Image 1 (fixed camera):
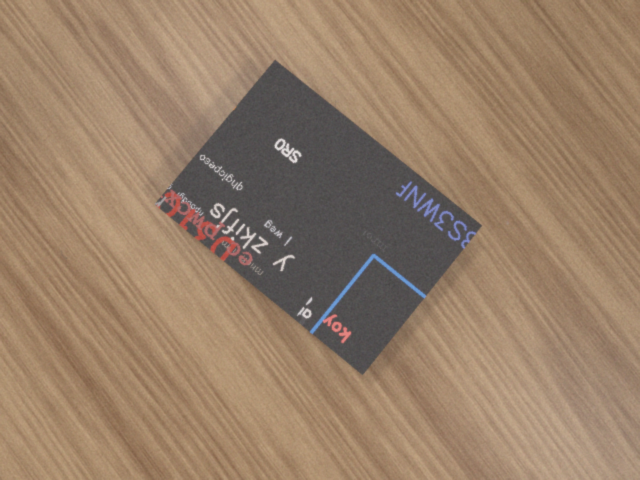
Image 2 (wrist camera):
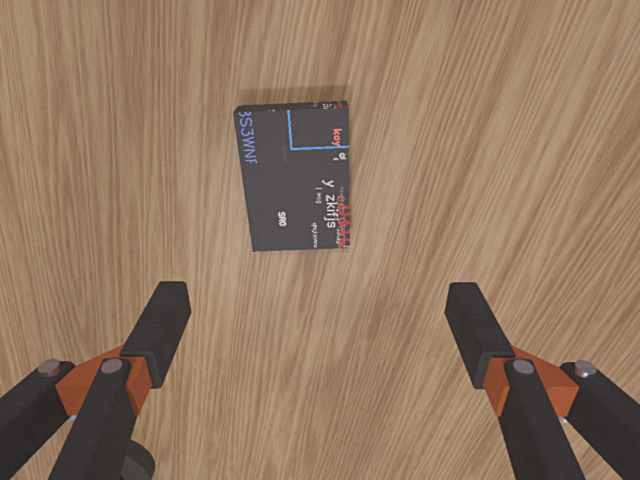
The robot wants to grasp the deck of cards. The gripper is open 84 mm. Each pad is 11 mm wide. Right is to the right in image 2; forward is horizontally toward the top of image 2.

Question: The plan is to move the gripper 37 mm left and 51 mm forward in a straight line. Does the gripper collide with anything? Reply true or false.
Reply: false
